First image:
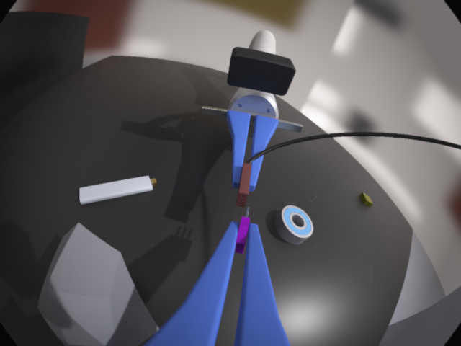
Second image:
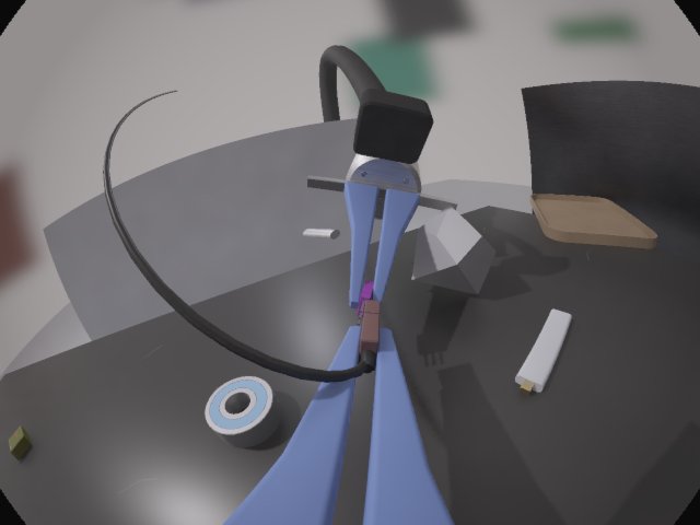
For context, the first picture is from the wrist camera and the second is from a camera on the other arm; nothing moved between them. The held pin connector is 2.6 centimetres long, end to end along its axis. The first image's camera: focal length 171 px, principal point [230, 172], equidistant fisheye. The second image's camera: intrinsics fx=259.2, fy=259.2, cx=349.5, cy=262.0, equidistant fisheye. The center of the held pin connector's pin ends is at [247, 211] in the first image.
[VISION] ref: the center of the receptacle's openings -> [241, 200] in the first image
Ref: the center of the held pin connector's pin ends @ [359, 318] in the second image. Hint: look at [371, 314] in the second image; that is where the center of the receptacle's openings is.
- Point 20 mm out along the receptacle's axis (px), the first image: [237, 228]
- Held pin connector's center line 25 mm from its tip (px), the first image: [239, 246]
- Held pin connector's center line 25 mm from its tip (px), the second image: [367, 291]
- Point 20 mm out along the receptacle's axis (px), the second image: [373, 293]
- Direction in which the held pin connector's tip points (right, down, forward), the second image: [-0.20, 0.37, -0.91]
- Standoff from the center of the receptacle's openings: 4 mm
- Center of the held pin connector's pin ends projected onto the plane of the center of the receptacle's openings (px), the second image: [359, 322]
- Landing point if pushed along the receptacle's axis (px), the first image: [248, 206]
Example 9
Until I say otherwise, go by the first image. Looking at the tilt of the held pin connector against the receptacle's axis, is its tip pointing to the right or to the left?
Right
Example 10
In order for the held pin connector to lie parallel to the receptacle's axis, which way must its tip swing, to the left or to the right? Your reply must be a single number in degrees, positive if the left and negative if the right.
4.4
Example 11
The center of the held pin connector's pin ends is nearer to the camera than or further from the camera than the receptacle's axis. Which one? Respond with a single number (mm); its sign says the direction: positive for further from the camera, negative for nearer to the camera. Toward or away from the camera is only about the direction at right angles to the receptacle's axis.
5
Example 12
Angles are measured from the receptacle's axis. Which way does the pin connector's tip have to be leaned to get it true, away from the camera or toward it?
Toward
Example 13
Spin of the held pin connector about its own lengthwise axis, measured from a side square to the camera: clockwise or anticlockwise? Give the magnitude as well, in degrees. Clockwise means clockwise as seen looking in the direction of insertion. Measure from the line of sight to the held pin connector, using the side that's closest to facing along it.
Hard to tell from this view: somewhere between 7.0 deg clockwise and 21.0 deg anticlockwise. A closer look or another angle would help.
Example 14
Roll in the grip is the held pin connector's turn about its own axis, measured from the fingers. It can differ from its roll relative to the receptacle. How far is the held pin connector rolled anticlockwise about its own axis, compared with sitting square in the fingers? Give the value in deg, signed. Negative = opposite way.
0.6
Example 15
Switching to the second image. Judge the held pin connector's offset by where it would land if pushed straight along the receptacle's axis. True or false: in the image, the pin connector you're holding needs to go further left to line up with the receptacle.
False
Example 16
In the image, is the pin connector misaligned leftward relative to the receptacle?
Yes
